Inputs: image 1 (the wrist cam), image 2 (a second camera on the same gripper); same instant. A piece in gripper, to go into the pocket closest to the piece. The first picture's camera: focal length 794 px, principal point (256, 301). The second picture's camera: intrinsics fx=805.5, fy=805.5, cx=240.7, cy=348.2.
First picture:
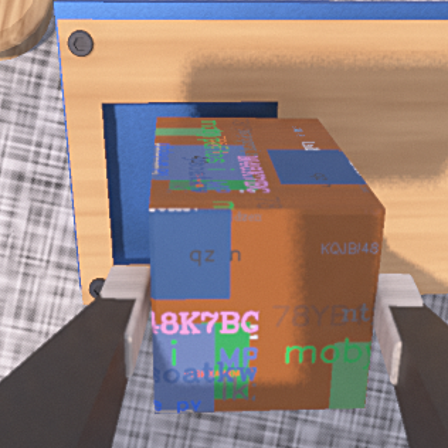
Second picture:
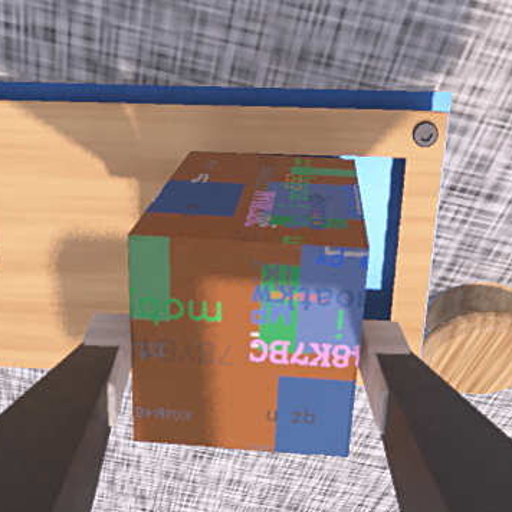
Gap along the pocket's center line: 1.0 mm
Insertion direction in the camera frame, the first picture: [-0.09, -0.42, 0.90]
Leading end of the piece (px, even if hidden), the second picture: (268, 233)
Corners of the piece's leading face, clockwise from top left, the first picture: (160, 119), (314, 121), (305, 262), (162, 263)
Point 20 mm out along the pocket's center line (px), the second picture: (311, 264)
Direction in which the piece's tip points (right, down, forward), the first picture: [-0.09, -0.42, 0.90]
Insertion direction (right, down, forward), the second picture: [0.09, -0.42, 0.90]
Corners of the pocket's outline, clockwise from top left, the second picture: (227, 152), (406, 157), (390, 323), (227, 315)
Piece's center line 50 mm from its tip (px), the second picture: (254, 299)
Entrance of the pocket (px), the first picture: (192, 187)
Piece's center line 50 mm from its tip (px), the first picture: (252, 262)

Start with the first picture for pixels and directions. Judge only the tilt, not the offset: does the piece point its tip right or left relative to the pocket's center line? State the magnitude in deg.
0.0°
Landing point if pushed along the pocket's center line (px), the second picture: (268, 232)
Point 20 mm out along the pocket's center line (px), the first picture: (194, 210)

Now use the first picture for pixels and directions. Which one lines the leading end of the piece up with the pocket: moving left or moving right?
Left
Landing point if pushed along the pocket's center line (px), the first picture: (236, 193)
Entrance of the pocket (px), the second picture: (312, 241)
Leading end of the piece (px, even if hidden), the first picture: (236, 194)

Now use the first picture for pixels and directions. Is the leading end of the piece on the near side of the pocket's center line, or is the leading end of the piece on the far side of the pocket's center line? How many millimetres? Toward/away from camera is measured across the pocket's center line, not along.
Far side, 3.6 mm

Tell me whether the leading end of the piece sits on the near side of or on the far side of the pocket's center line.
Far side

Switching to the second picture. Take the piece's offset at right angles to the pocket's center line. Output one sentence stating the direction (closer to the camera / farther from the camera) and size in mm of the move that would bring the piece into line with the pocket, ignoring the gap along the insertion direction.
Move it 1.0 mm farther from the camera.

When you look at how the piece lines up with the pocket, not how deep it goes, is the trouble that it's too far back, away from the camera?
No

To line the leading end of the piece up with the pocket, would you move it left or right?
Right
